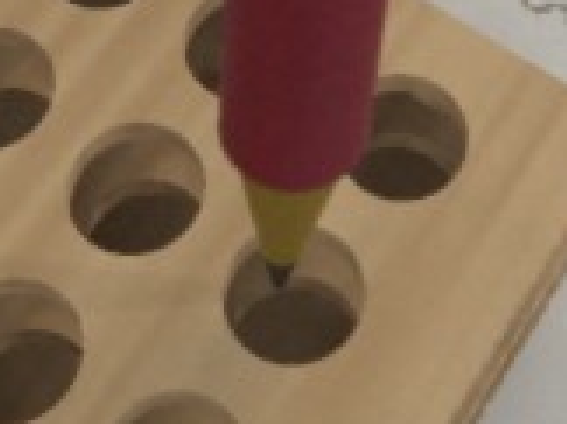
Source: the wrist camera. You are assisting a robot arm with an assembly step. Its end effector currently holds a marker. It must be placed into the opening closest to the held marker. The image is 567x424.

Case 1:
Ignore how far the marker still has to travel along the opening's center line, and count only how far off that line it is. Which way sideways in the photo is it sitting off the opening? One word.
left
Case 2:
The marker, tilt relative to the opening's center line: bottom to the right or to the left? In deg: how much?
left, 4 deg
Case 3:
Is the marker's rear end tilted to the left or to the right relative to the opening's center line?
right
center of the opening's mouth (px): (294, 293)
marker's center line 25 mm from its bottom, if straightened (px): (275, 202)
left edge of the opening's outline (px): (222, 297)
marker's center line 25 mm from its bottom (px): (290, 166)
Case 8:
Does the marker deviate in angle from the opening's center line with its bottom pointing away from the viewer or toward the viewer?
toward
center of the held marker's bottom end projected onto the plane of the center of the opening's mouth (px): (279, 288)
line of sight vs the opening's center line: 19 deg
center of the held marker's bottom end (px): (278, 283)
